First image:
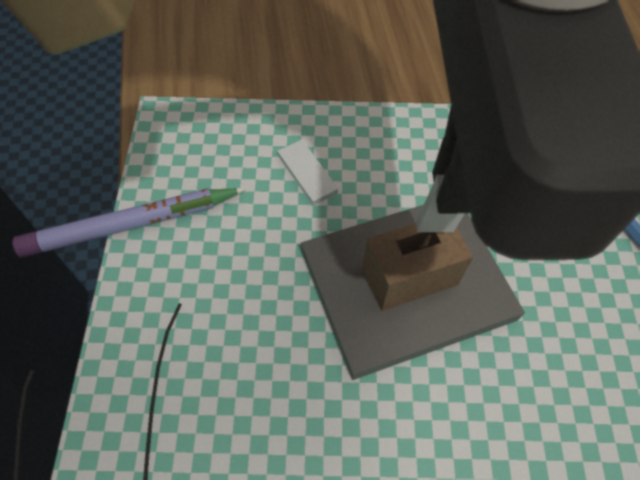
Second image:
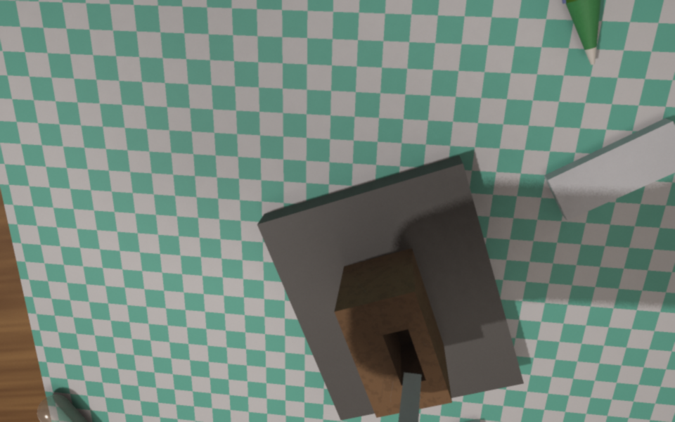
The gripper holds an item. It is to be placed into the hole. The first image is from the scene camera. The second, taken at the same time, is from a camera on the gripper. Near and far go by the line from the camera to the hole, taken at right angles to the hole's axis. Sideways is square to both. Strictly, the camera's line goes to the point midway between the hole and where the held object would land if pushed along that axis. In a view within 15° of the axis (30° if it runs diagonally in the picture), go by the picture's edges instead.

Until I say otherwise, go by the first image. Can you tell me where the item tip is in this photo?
(434, 226)
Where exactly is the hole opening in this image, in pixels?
(418, 241)
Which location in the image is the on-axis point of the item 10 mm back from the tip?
(439, 217)
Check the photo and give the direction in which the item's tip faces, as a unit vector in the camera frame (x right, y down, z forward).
[-0.04, 0.41, 0.91]
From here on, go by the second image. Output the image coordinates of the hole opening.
(404, 358)
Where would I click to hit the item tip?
(411, 395)
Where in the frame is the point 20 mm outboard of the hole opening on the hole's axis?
(405, 399)
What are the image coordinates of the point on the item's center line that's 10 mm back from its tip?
(409, 418)
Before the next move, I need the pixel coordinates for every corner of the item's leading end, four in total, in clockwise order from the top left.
(404, 371), (421, 374), (418, 418), (402, 415)
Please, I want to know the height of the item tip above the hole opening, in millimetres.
10.6 mm
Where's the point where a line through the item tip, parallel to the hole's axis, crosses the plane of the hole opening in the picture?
(410, 373)
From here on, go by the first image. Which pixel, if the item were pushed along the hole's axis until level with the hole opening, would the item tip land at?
(430, 237)
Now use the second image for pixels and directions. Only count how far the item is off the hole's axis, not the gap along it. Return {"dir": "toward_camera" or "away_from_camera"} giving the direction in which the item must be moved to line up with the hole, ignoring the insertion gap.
{"dir": "toward_camera"}
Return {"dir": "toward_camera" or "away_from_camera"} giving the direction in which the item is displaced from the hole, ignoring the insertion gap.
{"dir": "away_from_camera"}
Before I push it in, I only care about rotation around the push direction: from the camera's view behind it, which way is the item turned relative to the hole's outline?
Clockwise
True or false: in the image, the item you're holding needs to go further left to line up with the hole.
True
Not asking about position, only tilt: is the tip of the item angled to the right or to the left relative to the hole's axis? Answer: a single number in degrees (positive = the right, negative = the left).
5
